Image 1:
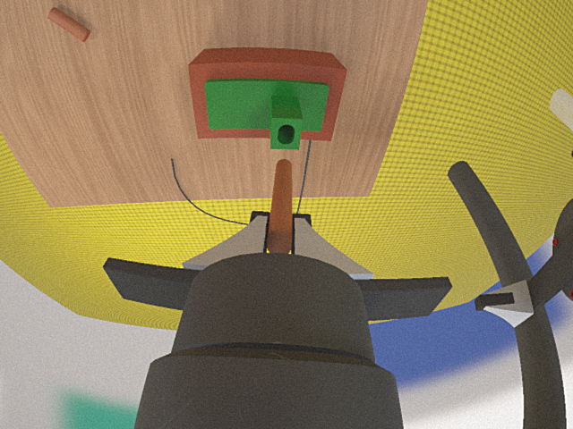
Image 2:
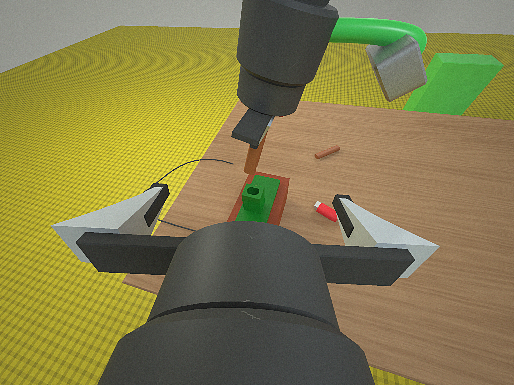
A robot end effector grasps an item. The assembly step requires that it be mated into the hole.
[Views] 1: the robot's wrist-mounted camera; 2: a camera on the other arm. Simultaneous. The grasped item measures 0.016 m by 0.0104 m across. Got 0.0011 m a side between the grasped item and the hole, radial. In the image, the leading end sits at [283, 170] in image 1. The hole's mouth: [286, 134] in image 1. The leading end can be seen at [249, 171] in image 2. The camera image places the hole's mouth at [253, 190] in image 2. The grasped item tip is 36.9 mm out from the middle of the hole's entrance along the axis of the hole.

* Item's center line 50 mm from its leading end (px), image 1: [281, 216]
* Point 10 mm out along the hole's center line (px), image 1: [287, 142]
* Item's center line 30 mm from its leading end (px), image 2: [253, 155]
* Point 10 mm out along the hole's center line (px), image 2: [252, 186]
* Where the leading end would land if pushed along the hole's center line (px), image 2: [251, 188]
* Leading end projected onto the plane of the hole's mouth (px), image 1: [281, 139]
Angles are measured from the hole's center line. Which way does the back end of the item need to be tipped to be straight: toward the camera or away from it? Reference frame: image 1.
The back end needs to be tipped away from the camera.
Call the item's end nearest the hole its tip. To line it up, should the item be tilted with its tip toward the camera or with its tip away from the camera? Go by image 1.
Tilt it 14° with its tip toward the camera.
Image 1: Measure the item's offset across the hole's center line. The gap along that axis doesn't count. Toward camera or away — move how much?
3.6 mm toward the camera.
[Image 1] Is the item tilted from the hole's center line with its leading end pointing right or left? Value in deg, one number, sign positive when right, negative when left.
3
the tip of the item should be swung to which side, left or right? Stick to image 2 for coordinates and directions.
right
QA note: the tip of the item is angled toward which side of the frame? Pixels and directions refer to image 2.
Left
